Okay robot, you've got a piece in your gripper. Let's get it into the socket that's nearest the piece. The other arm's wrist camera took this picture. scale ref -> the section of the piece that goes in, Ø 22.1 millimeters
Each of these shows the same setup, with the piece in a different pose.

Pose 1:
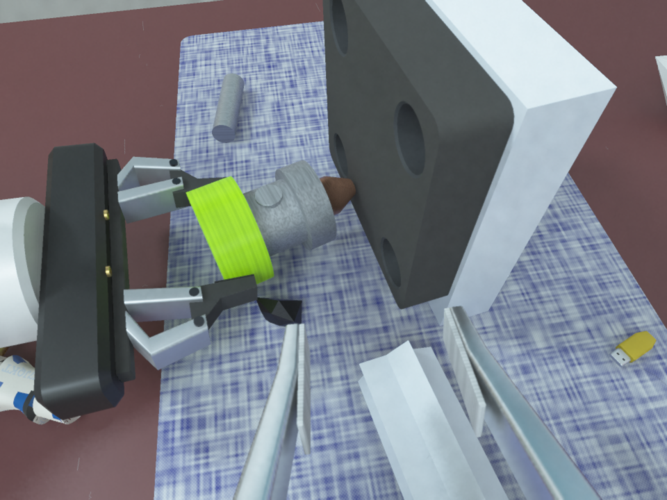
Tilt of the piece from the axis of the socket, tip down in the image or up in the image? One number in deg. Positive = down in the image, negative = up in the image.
-7

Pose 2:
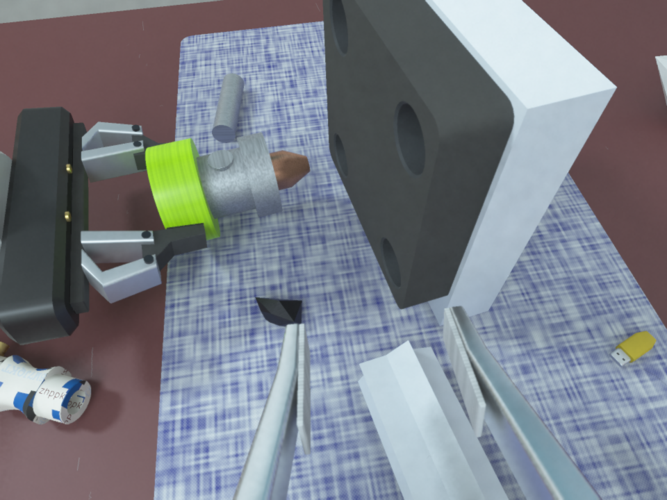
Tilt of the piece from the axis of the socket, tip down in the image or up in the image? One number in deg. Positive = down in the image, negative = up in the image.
0

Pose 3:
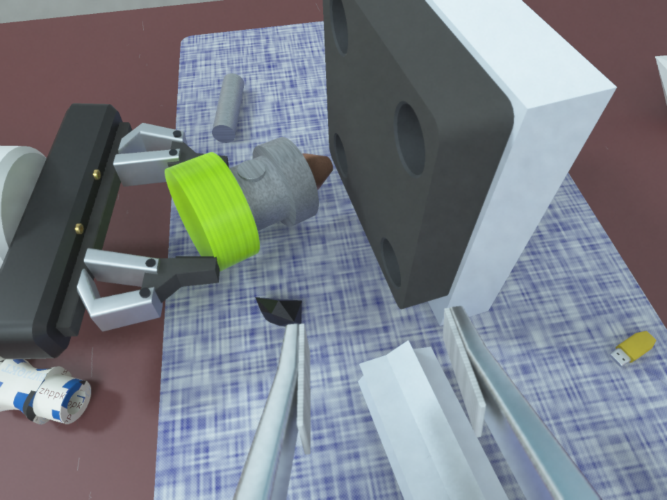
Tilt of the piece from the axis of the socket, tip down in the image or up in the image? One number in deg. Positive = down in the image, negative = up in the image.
-8

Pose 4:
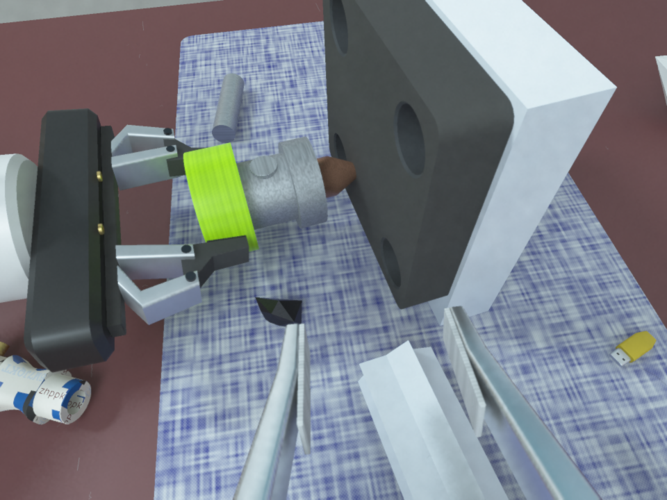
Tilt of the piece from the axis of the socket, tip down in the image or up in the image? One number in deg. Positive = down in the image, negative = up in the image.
0

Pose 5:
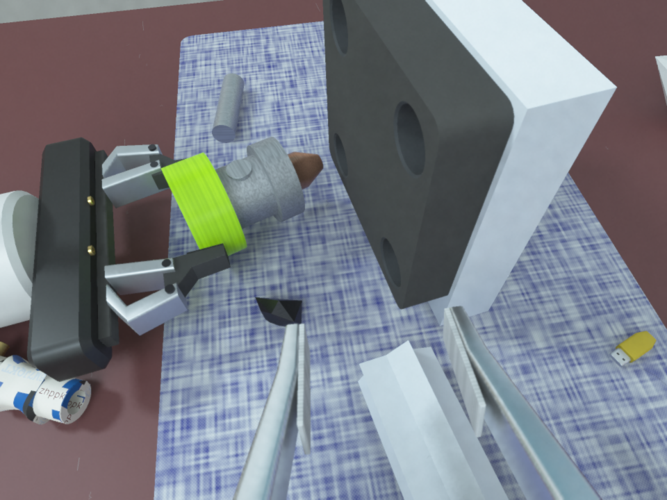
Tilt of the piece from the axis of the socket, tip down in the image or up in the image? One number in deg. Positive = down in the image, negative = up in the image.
-8

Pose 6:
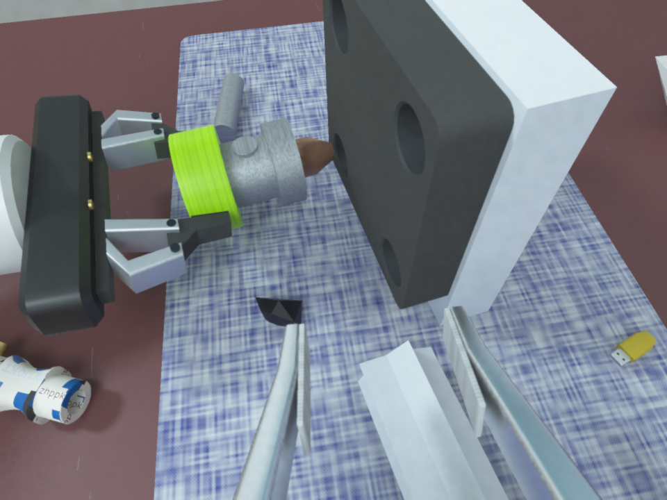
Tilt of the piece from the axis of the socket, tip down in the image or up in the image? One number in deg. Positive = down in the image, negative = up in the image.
-1

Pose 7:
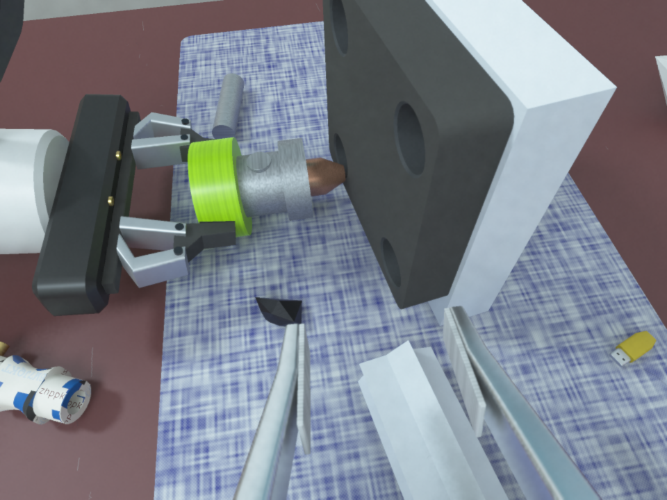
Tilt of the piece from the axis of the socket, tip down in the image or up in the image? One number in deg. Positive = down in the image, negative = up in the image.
6
